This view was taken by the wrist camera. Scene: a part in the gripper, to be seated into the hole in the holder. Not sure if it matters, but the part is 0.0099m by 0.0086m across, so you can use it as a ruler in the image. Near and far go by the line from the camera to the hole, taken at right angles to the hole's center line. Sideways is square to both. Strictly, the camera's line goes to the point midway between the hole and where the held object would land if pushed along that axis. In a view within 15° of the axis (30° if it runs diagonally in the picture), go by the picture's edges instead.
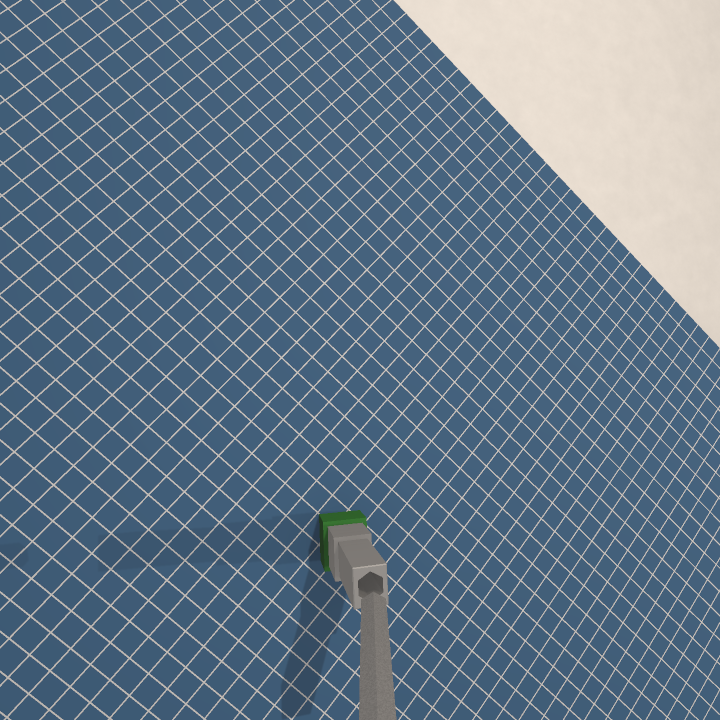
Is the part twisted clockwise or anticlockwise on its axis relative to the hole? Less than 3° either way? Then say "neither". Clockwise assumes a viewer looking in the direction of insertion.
neither
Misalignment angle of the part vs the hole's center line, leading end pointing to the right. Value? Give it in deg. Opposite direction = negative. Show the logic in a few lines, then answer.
Leading end at (373, 605)
30 mm back along its center line: (375, 667)
If it were straight, that would be at (400, 654)
The difference has a component of 28.0 px to the left
At about 3.78 px/mm, that's 28.0 / 3.78 = 7.4 mm
Its tail end leans asin(7.4 / 30) = 14° that way, so its leading end points to the right
Answer: 14
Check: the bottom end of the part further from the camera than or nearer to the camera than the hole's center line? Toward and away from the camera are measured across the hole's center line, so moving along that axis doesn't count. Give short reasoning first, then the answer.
Leading end at (373, 605), hole at (370, 586)
Gap along the axis ≈ 19.4 mm
Pushed straight in, it lands at (361, 583)
Its miss has a component of 8.0 px nearer to the camera
Scale that way ≈ 2.54 px/mm
Offset = 8.0 / 2.54 = 3.1 mm
Answer: nearer
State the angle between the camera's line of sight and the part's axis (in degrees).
30
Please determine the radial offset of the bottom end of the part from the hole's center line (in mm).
4.0
